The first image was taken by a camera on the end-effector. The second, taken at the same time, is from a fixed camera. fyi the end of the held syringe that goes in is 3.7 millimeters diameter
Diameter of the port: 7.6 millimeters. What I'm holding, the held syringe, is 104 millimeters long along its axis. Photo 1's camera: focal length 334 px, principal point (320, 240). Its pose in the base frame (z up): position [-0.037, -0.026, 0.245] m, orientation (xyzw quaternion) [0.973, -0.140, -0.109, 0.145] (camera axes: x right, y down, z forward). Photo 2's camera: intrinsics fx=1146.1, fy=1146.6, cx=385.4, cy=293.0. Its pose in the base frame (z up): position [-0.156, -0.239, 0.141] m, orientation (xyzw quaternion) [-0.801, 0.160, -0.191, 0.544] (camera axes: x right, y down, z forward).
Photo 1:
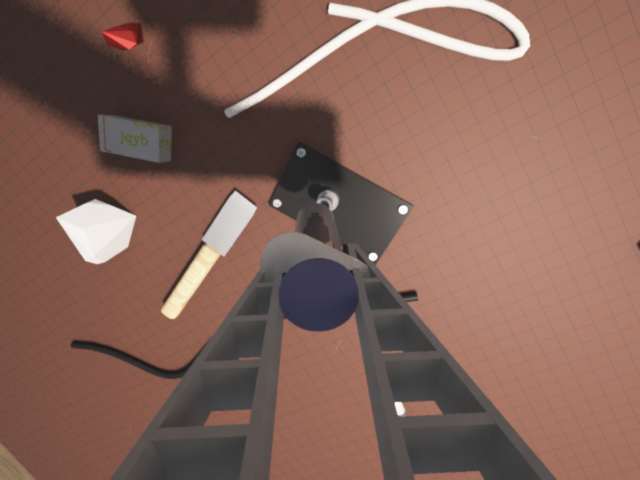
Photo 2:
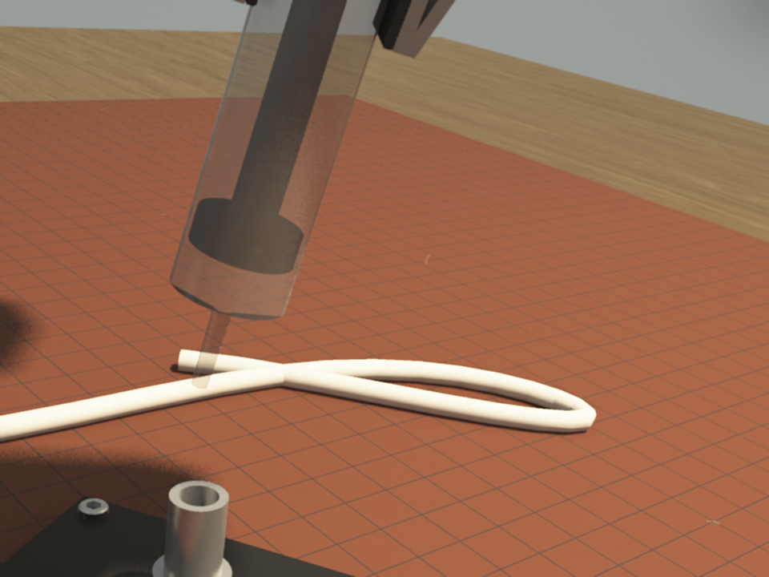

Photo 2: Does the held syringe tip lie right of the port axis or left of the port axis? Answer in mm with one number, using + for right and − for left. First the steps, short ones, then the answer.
Tip at (199, 385), port at (199, 495)
Gap along the axis ≈ 22.5 mm
Pushed straight in, it lands at (190, 493)
Its miss has a component of 9.2 px left
Scale that way ≈ 5.39 px/mm
Offset = 9.2 / 5.39 = 1.7 mm
=> -1.7
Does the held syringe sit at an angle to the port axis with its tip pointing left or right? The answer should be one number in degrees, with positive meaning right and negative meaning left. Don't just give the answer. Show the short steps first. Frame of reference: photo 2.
Tip at (199, 385)
50 mm back along its center line: (280, 124)
If it were straight, that would be at (222, 112)
The difference has a component of 59.1 px right
At about 6.03 px/mm, that's 59.1 / 6.03 = 9.8 mm
Its rear end leans asin(9.8 / 50) = 11° that way, so its tip points left
=> -11
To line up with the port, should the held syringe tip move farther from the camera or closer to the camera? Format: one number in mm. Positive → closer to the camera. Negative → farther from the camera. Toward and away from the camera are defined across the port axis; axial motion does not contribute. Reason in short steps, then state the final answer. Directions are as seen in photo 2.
Photo 2: tip at (199, 385), port at (199, 495)
Photo 1: tip at (315, 213), port at (323, 206)
Let g be the gap along the axis, d the offset away from photo 2's camera, and s the offset to the right in photo 2
s ≈ -1.7 mm
In photo 2 it looks 19.7 mm out along the axis: 0.86 g + 0.51 d = 19.7
In photo 1 it looks 6.5 mm out along the axis: 0.27 g - 0.82 d - 0.51 s = 6.5
Solving: g = 22.6 mm, d = 0.6 mm
=> +0.6
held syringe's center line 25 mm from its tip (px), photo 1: (315, 224)
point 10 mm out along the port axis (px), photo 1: (321, 209)
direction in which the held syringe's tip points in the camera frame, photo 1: [-0.02, -0.33, 0.94]
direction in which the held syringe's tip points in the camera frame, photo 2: [-0.32, 0.90, 0.30]
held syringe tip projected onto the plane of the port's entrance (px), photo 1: (321, 205)
